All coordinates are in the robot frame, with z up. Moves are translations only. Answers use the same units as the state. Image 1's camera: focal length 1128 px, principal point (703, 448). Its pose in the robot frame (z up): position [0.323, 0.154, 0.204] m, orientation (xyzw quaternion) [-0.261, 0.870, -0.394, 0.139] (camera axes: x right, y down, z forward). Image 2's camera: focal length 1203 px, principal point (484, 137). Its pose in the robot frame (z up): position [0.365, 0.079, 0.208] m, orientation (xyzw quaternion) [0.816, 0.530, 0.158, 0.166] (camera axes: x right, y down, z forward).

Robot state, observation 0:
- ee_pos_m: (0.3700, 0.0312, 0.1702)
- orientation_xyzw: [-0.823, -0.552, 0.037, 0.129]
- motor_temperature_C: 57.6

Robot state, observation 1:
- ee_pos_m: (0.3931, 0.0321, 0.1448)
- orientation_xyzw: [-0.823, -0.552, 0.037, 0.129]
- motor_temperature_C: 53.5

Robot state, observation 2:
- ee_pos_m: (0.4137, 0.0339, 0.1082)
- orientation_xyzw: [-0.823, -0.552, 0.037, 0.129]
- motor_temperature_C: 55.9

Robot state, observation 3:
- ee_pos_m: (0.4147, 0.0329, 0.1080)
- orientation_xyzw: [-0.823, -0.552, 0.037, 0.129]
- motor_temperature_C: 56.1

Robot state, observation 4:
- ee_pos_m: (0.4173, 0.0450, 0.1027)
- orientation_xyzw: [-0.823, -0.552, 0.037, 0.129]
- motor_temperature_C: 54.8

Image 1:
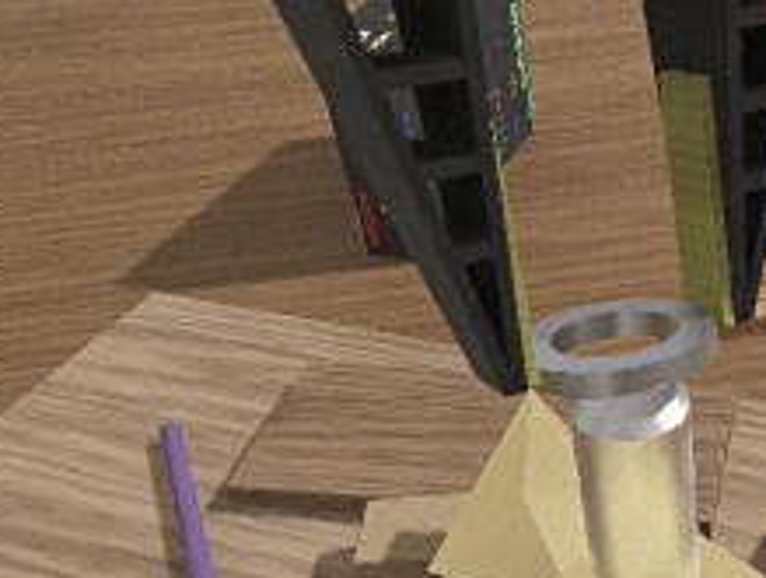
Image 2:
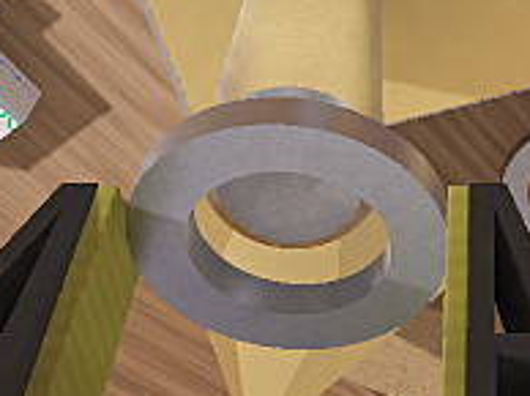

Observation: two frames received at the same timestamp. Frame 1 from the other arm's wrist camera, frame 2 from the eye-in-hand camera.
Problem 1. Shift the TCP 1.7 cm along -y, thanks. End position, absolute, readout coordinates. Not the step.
(0.4173, 0.0280, 0.1027)
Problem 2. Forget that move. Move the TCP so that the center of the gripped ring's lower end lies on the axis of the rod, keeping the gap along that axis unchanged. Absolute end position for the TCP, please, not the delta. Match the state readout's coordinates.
(0.4161, 0.0448, 0.1027)
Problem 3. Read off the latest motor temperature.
54.8 C
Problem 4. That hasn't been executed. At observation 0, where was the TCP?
(0.3700, 0.0312, 0.1702)
